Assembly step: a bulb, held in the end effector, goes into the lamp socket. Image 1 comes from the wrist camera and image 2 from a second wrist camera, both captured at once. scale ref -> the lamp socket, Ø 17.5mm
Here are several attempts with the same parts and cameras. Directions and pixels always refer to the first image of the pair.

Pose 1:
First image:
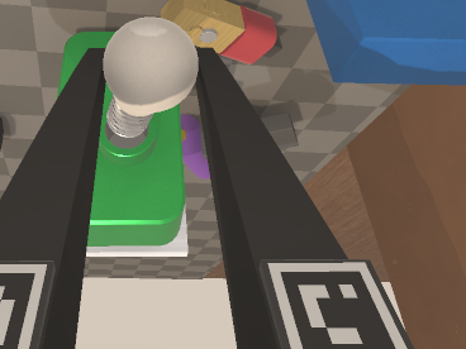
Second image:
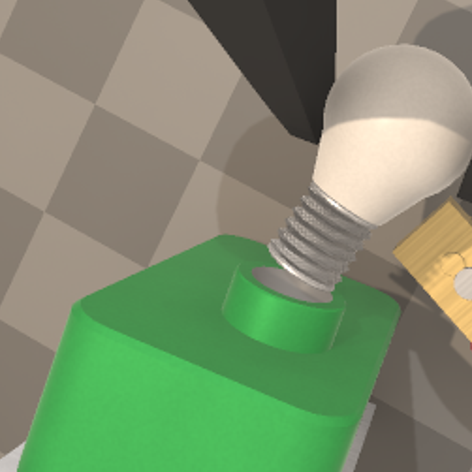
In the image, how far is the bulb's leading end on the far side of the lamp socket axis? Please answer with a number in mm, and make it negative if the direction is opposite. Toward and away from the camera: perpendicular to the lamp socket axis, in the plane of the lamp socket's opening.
2

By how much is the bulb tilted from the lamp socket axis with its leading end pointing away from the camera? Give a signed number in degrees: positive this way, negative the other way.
-1

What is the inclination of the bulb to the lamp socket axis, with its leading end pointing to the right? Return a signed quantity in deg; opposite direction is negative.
-15

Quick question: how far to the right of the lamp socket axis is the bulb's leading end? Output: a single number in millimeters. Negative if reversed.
0

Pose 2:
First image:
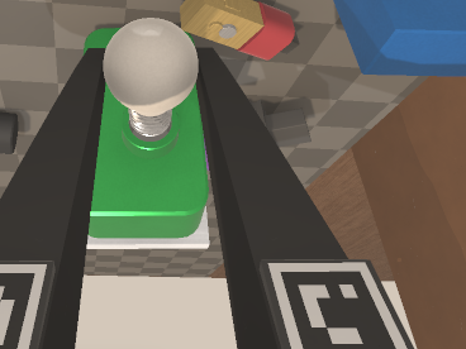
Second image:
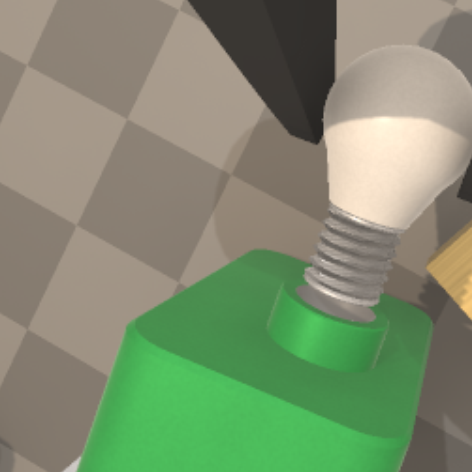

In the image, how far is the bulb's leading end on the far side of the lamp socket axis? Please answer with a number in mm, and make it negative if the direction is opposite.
0

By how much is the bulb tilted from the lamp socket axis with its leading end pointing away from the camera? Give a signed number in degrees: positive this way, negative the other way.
0

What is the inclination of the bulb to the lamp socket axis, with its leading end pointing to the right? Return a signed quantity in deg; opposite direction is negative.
0

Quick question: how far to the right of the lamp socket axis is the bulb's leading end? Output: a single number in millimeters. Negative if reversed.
0

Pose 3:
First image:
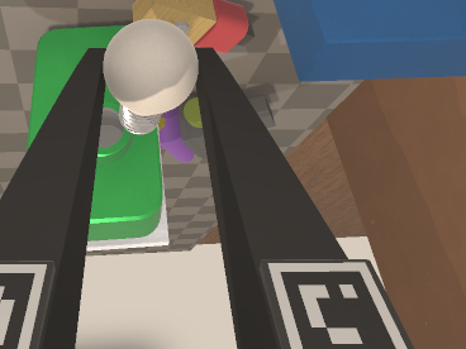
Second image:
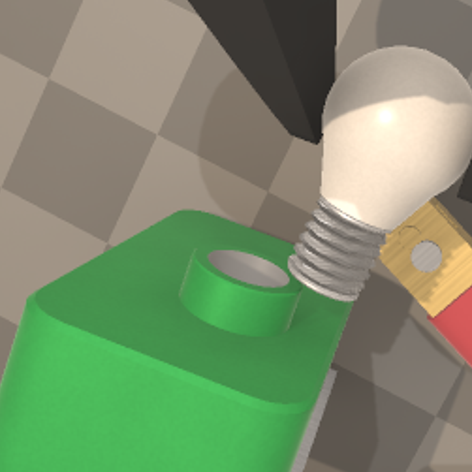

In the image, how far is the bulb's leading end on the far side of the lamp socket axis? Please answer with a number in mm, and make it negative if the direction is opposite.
2

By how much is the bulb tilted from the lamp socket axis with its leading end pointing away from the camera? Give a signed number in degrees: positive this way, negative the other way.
0

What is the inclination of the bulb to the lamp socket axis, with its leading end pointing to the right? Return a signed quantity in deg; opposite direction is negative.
-7

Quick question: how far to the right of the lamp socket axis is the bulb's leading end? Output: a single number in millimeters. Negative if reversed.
15
